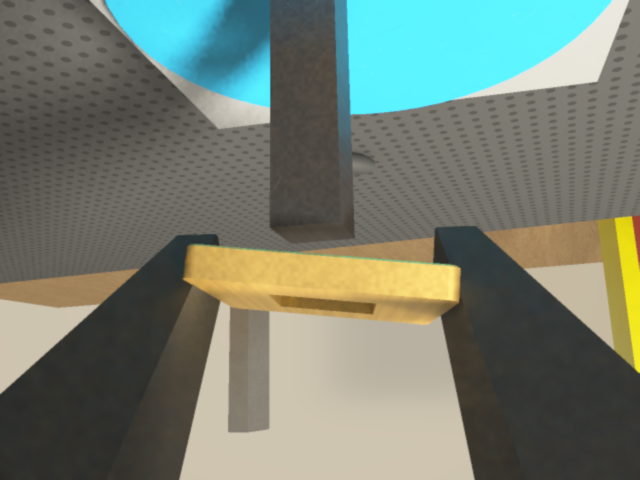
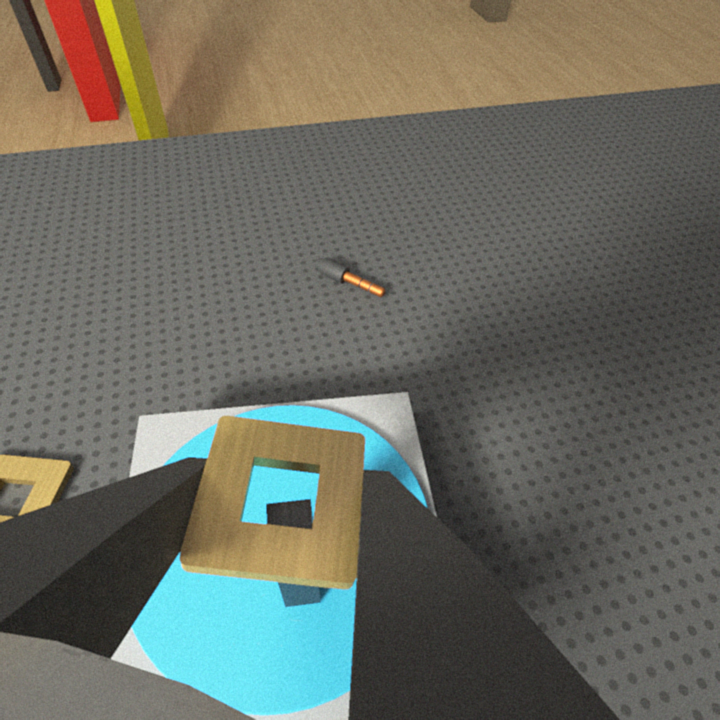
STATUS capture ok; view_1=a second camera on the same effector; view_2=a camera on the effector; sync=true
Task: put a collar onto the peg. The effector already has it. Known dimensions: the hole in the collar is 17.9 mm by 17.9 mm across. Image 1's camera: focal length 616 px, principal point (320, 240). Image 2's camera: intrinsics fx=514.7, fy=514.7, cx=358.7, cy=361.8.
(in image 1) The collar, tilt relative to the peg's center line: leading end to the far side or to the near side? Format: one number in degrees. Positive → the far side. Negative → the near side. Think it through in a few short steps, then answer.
If it were straight, the collar would be seen about 80° from end-on
It's seen about 81° from end-on
Its back end leans 81 - 80 = 1° to the far side, so its leading end points to the near side
Answer: -1
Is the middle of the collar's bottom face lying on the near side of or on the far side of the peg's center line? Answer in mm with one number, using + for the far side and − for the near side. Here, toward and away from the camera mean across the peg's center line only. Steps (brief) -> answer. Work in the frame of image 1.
Image 1: leading end at (327, 276), peg at (314, 233)
Image 2: leading end at (281, 500), peg at (289, 522)
Let g be the gap along the axis, d the offset away from image 1's camera, and s the offset to the right in image 1
s ≈ 2.2 mm
In image 1 it looks 7.7 mm out along the axis: 0.97 g + 0.25 d = 7.7
In image 2 it looks 6.0 mm out along the axis: 0.38 g + 0.86 d + 0.34 s = 6.0
Solving: g = 7.2 mm, d = 2.9 mm
Answer: +2.9
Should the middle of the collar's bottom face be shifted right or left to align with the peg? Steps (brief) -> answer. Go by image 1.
Leading end at (327, 276), peg at (314, 233)
Gap along the axis ≈ 7.3 mm
Pushed straight on, it lands at (326, 237)
Its miss has a component of 12.2 px right
Scale that way ≈ 5.53 px/mm
Offset = 12.2 / 5.53 = 2.2 mm
Answer: Left
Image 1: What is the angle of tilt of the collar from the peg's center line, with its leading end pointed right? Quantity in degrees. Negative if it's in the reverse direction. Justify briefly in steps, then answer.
Leading end at (327, 276)
10 mm back along its center line: (322, 332)
If it were straight, that would be at (328, 332)
The difference has a component of 6.3 px left
At about 5.66 px/mm, that's 6.3 / 5.66 = 1.1 mm
Its back end leans asin(1.1 / 10) = 6° that way, so its leading end points right
Answer: +6
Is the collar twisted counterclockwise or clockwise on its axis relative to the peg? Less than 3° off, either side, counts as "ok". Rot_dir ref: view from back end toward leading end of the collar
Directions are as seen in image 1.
Clockwise
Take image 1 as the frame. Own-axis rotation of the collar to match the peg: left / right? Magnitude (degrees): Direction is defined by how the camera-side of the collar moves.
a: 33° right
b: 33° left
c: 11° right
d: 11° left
d
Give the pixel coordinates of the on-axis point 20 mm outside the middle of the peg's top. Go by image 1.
(315, 346)
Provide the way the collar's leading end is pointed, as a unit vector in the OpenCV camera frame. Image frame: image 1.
[0.09, -0.97, 0.21]
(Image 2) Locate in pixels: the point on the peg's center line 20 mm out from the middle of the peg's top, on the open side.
(283, 490)
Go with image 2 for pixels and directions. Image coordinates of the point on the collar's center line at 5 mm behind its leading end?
(281, 492)
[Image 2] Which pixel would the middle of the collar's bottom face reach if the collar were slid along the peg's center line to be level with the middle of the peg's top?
(283, 511)
